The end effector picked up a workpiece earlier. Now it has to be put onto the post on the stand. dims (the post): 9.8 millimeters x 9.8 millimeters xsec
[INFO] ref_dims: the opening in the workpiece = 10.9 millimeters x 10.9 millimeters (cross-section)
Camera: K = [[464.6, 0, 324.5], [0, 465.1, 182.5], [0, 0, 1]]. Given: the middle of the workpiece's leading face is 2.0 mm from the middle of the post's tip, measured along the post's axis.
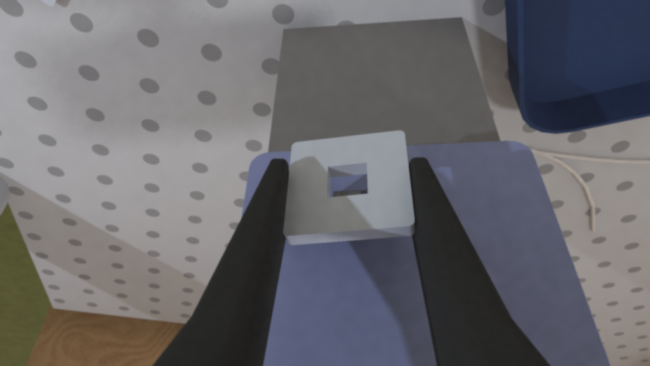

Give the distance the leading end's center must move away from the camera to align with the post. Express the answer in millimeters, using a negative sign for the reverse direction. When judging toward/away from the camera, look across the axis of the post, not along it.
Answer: -1.9

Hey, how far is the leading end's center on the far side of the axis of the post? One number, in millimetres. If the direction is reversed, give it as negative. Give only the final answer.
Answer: 1.9

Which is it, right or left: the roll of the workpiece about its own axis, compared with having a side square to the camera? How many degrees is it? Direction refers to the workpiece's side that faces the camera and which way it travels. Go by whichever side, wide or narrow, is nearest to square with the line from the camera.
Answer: left, 10.0°

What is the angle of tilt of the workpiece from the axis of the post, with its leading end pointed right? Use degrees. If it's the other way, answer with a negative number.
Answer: 5.9

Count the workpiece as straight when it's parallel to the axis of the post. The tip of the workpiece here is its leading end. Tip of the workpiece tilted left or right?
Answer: Right
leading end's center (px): x=349, y=190
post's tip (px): x=350, y=200
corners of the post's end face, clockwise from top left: x=339, y=191, x=360, y=191, x=361, y=208, x=339, y=209
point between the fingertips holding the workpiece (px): x=348, y=182
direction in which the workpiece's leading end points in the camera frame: [0.19, 0.63, 0.75]
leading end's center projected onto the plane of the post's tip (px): x=349, y=194
